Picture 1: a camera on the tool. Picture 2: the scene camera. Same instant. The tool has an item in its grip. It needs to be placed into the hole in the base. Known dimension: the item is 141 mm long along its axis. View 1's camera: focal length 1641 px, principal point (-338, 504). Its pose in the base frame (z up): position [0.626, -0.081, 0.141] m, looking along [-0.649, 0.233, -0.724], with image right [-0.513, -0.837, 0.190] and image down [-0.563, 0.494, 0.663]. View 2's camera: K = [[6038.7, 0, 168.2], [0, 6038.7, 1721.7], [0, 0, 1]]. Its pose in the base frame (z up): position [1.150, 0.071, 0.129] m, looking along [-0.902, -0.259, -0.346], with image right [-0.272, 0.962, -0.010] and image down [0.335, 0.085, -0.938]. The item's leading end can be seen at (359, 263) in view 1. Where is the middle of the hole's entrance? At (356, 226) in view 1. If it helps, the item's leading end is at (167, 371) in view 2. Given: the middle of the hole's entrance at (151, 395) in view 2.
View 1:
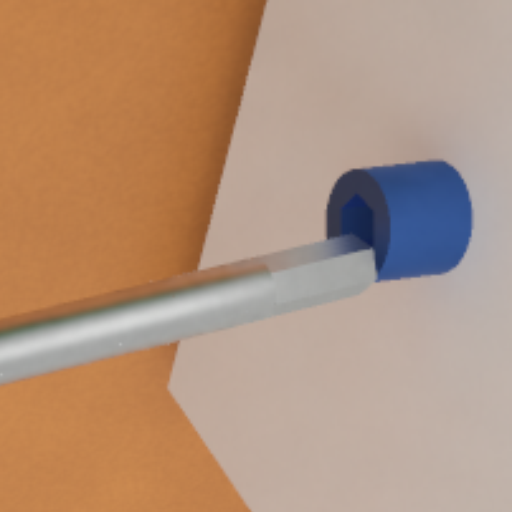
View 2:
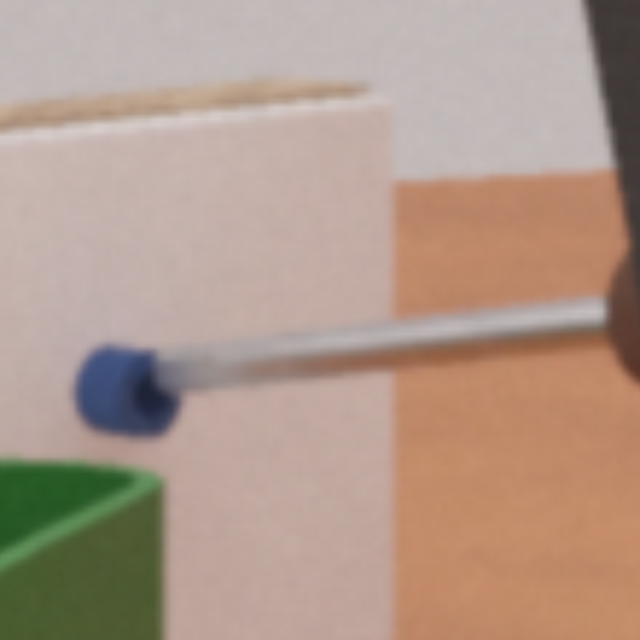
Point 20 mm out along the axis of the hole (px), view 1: (127, 254)
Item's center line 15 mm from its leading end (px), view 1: (202, 302)
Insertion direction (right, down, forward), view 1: [0.98, -0.13, 0.13]
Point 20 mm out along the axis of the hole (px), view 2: (282, 413)
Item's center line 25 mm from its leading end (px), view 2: (330, 352)
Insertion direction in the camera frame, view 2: [-0.68, -0.25, 0.69]
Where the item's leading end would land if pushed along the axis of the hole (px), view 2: (164, 370)
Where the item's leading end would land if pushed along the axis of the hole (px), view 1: (364, 262)
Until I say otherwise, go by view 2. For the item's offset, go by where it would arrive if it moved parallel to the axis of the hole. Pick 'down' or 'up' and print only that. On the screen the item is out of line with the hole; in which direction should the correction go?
down
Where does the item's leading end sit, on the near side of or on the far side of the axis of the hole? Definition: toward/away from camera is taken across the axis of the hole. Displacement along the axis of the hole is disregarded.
Far side
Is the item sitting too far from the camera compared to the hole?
Yes
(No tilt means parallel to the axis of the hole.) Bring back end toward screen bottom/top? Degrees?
Toward screen bottom, 9°
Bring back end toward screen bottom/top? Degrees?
Toward screen bottom, 9°
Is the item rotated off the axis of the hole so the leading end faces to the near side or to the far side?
Far side
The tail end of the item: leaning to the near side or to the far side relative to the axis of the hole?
Near side
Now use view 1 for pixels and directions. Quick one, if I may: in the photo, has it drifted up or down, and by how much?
Down, 3.0 mm
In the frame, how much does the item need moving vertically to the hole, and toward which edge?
3.0 mm, toward the top edge
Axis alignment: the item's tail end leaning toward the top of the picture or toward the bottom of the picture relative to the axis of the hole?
Down
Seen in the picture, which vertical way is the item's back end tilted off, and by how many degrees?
Down, 6°
